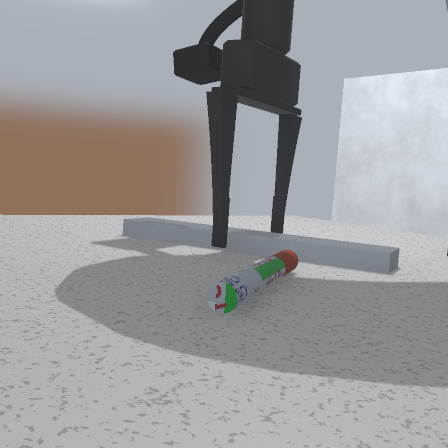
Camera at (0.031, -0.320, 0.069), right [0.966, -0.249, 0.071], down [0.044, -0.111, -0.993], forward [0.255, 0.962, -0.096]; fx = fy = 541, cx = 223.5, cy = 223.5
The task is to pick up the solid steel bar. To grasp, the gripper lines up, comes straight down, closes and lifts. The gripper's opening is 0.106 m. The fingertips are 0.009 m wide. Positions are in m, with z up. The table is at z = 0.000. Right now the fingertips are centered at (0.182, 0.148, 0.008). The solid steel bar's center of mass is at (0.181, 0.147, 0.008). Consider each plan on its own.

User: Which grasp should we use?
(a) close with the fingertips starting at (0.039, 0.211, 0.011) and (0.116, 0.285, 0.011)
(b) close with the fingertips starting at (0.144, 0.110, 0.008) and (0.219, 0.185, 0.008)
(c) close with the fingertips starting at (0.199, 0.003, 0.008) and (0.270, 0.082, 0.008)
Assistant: (b)
